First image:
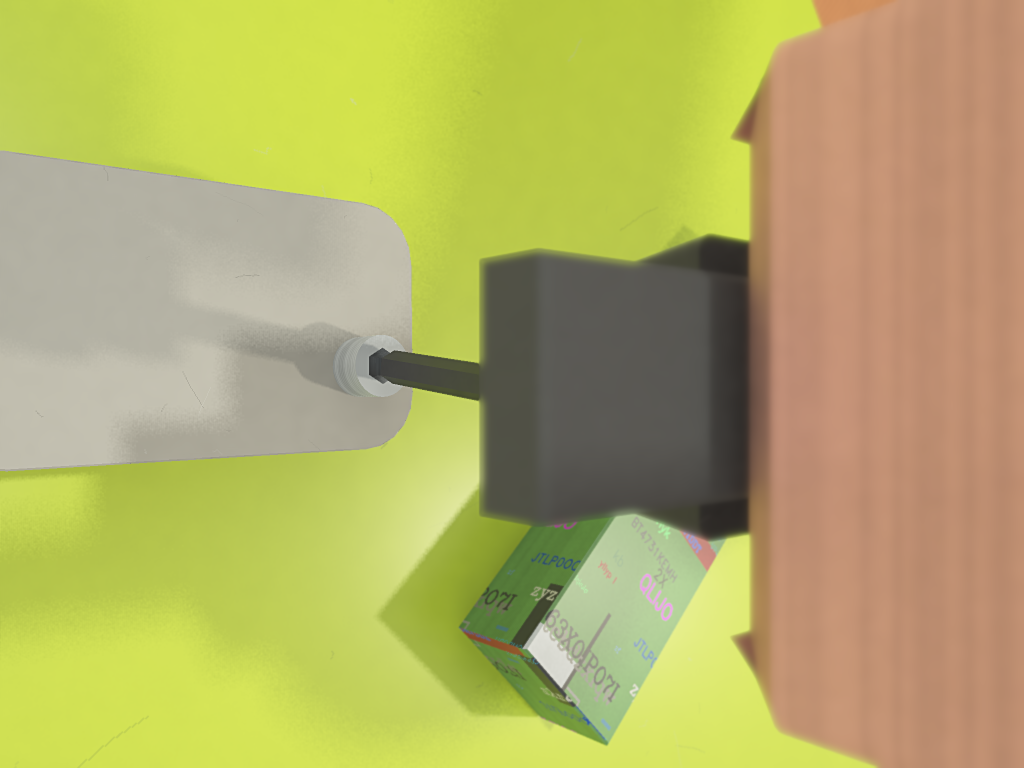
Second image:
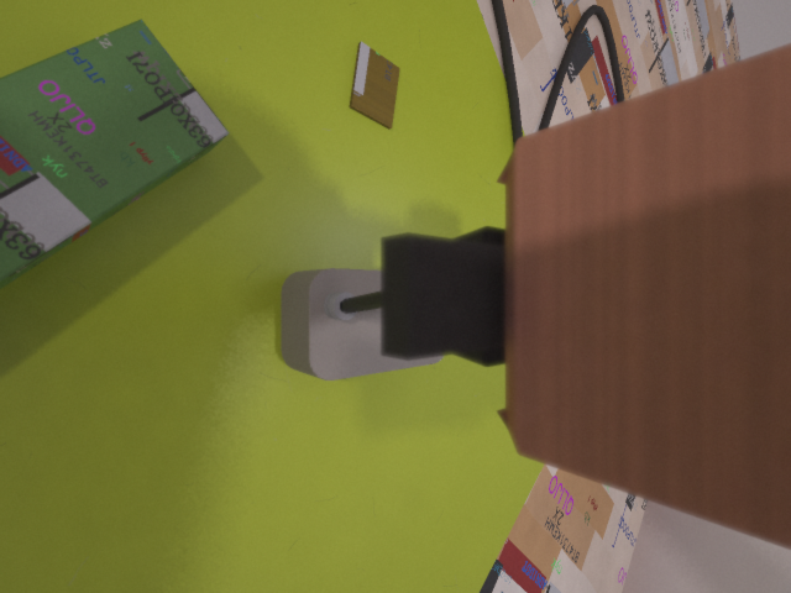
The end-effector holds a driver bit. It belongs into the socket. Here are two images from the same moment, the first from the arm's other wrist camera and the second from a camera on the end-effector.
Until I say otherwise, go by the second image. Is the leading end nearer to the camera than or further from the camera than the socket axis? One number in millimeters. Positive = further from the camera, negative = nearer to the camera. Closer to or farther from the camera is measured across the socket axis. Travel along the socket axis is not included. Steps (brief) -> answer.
The second image: leading end at (347, 305), socket at (346, 306)
The first image: leading end at (392, 366), socket at (382, 365)
Let g be the gap along the axis, d the offset away from the second image's camera, and s the offset downward in the second image
s ≈ -0.2 mm
In the second image it looks 0.4 mm out along the axis: 0.54 g + 0.84 d = 0.4
In the first image it looks 1.5 mm out along the axis: 0.52 g - 0.85 d + 0.1 s = 1.5
Solving: g = 1.8 mm, d = -0.7 mm
=> -0.7
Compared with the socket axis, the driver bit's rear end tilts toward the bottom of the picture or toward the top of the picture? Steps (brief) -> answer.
Leading end at (347, 305)
10 mm back along its center line: (362, 303)
If it were straight, that would be at (363, 306)
The difference has a component of 3.6 px toward the top of the picture
At about 2.95 px/mm, that's 3.6 / 2.95 = 1.2 mm
Its rear end leans asin(1.2 / 10) = 7° that way, so its leading end points toward the bottom of the picture
=> up
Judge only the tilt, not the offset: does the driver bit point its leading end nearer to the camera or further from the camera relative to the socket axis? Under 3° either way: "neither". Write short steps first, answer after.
If it were straight, the driver bit would be seen about 33° from end-on
It's seen about 31° from end-on
Its rear end leans 33 - 31 = 2° nearer to the camera, so its leading end points further from the camera
=> neither
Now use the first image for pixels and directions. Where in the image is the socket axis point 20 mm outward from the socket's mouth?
(454, 361)
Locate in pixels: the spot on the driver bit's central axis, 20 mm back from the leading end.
(468, 380)
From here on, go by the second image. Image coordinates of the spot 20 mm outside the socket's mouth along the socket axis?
(379, 308)
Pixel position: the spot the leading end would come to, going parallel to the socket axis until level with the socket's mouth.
(344, 305)
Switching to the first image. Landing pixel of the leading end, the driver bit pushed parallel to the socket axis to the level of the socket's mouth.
(386, 367)
